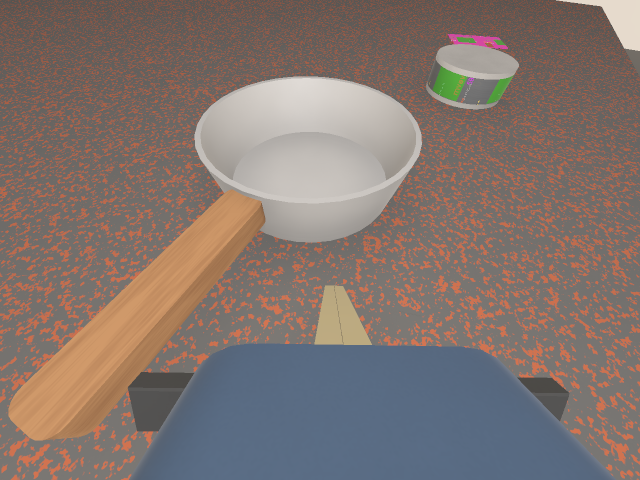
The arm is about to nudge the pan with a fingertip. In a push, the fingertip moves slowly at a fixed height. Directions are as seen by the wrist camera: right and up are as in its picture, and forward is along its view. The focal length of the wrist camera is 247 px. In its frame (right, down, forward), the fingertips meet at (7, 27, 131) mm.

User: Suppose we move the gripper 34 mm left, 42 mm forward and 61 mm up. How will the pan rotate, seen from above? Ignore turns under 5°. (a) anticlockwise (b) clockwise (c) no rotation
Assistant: b

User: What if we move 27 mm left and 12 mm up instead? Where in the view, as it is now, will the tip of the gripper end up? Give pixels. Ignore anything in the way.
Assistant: (282, 269)

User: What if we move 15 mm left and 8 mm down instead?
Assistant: (304, 306)

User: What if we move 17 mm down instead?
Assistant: (332, 324)
